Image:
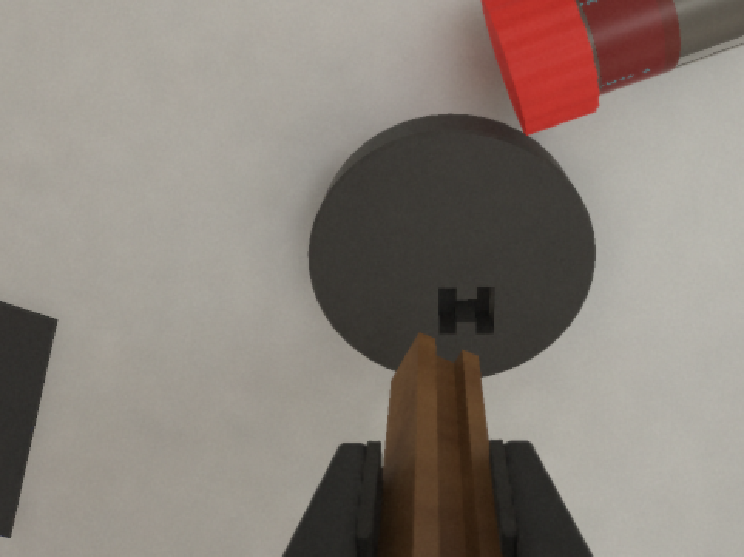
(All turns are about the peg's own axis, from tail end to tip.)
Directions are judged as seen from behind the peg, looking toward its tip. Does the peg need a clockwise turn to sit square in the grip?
no

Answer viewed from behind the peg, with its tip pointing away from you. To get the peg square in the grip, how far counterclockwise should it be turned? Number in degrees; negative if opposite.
27
